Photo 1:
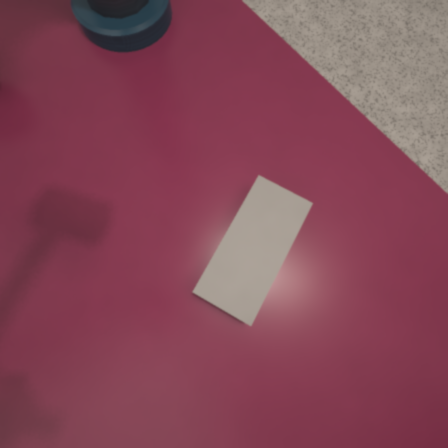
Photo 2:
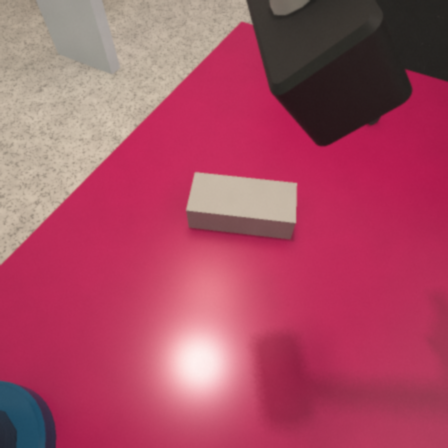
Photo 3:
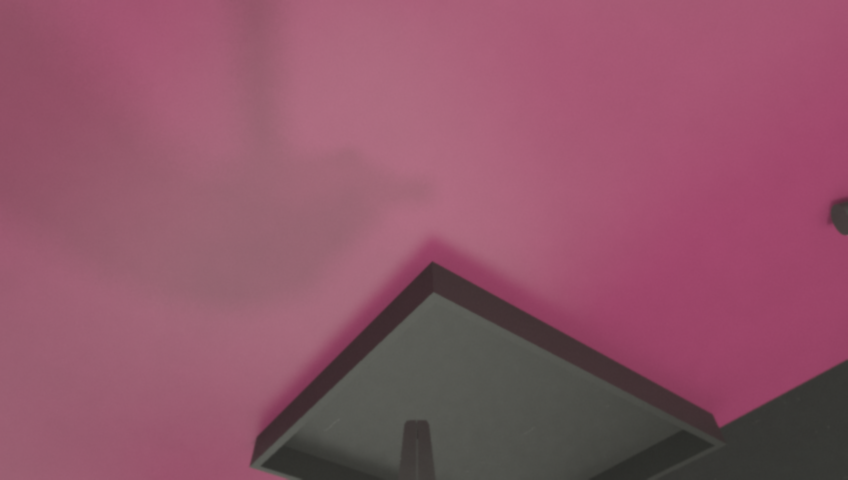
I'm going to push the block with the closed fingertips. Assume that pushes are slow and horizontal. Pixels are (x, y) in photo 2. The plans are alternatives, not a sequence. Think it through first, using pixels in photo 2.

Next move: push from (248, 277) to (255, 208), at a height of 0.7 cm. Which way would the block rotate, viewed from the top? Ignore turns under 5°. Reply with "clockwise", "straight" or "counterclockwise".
Center of mass: (242, 205)
Looking along the push, its line passes 1.3 cm right of the center of mass.
Pushing on the right turns it counterclockwise.
Answer: counterclockwise

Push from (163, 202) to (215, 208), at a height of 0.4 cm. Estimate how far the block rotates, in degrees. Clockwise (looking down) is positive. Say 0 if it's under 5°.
Center of mass: (242, 205)
The line of the push goes through the center of mass.
That leaves almost no lever to turn it.
Answer: 0
